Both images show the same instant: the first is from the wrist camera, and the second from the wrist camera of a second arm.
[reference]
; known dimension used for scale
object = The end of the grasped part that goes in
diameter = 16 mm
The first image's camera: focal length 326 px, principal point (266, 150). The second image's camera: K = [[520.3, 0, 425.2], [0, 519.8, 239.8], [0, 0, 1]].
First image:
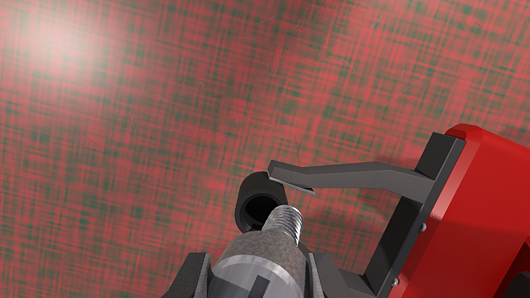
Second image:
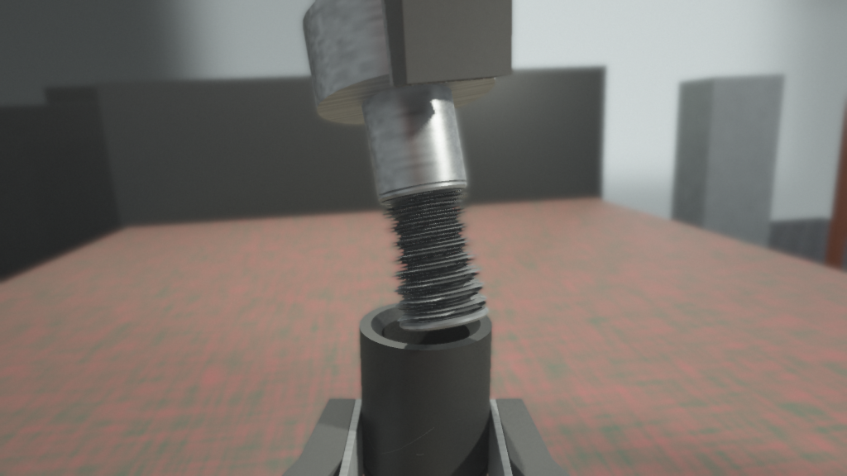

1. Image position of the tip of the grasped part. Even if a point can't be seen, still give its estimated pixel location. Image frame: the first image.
(286, 220)

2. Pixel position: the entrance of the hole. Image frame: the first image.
(262, 215)

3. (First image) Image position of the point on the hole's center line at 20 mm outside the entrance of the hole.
(262, 234)

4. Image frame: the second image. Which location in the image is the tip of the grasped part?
(444, 320)

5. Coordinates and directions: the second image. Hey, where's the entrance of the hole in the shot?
(425, 322)

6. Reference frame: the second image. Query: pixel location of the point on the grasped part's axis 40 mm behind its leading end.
(404, 89)

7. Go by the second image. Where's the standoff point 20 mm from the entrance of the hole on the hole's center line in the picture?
(425, 219)

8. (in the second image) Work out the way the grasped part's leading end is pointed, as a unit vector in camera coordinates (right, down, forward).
[0.17, 0.99, 0.00]

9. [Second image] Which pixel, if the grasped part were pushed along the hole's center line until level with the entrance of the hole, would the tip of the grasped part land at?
(444, 344)

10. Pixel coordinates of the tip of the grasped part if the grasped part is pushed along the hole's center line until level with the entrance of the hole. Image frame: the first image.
(286, 216)

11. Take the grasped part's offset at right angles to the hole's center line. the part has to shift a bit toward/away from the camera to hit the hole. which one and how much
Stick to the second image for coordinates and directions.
away, 10 mm

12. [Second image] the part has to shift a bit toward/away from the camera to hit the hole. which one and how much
away, 10 mm

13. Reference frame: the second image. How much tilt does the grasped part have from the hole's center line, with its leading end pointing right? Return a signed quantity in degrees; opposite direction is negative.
10

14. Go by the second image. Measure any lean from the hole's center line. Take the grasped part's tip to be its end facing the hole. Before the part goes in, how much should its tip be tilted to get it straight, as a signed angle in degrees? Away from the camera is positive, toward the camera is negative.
+13°

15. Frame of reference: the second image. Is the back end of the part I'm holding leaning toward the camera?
No.

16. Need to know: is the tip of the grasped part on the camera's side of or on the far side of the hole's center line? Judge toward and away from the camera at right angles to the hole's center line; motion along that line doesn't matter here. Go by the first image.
far side

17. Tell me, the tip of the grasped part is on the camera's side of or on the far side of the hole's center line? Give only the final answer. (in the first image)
far side
